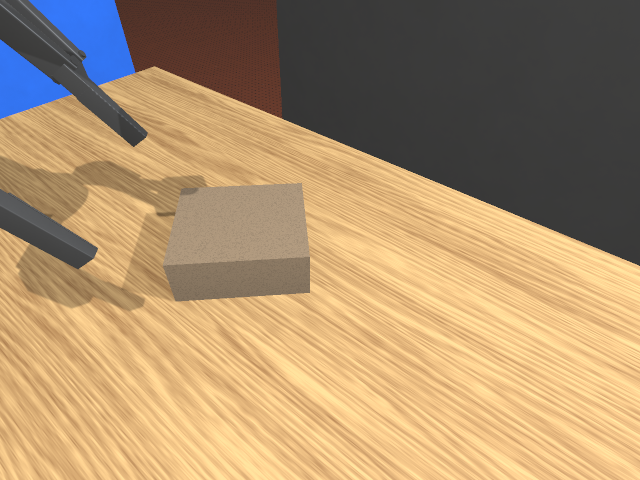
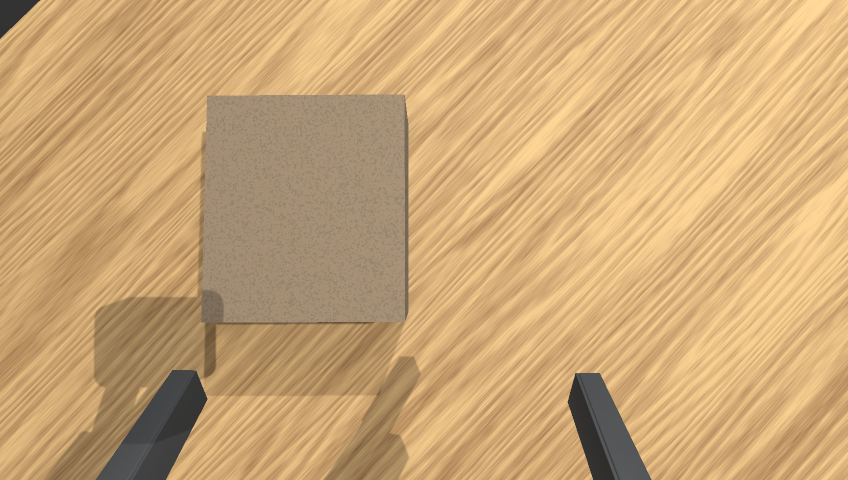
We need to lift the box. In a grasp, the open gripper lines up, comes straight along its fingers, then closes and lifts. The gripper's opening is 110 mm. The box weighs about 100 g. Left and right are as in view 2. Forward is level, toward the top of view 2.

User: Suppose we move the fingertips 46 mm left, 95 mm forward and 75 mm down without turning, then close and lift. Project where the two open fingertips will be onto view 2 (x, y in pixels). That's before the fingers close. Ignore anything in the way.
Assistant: [194, 142] and [419, 143]

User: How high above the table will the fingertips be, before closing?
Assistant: 32 mm

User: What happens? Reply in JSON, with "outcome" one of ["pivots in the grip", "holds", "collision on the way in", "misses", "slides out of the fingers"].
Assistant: {"outcome": "holds"}
